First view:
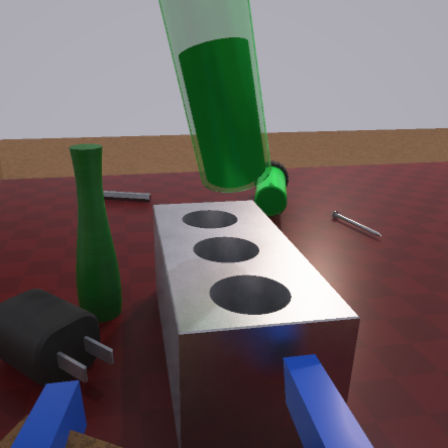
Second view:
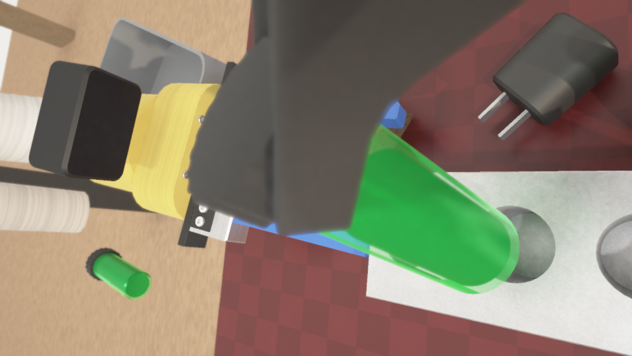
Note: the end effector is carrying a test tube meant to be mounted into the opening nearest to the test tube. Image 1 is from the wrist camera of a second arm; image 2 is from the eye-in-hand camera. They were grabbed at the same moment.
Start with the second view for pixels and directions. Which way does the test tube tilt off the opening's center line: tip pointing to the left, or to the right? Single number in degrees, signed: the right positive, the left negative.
10
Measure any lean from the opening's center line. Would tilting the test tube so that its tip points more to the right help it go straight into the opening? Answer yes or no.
no
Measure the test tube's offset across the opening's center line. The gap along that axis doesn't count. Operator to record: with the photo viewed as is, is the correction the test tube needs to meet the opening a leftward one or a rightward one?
Rightward
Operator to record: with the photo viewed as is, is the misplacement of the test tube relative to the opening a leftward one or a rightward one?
Leftward
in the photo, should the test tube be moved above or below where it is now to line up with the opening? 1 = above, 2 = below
1
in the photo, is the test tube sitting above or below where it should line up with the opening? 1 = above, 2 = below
2
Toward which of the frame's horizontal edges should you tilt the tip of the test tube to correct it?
Toward the top edge
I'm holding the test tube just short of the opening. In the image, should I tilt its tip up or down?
Up
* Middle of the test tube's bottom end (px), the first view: [236, 175]
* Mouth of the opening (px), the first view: [226, 248]
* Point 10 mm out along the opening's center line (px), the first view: [226, 224]
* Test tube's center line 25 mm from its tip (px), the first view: [224, 109]
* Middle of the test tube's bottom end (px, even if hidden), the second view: [474, 249]
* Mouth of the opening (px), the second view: [510, 243]
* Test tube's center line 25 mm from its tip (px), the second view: [424, 221]
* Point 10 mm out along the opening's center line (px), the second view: [503, 243]
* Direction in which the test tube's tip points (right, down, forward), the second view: [0.73, 0.38, 0.57]
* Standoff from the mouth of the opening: 30 mm
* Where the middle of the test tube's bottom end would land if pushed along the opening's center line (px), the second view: [500, 249]
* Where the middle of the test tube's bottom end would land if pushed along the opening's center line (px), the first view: [233, 251]
